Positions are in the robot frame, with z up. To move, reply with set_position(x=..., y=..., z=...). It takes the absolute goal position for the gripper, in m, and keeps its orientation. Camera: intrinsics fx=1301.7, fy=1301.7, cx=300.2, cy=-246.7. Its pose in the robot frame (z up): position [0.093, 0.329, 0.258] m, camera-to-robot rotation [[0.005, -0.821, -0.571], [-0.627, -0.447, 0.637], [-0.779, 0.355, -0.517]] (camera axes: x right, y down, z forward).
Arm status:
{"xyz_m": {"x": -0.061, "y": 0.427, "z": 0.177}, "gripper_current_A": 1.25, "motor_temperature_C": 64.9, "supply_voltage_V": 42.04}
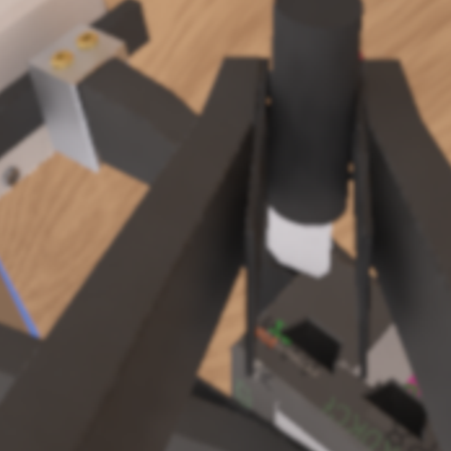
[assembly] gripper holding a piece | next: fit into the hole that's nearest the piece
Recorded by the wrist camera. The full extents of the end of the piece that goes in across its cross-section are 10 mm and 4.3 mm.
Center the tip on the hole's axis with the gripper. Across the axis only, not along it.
set_position(x=-0.061, y=0.428, z=0.173)
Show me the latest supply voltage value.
42.04 V
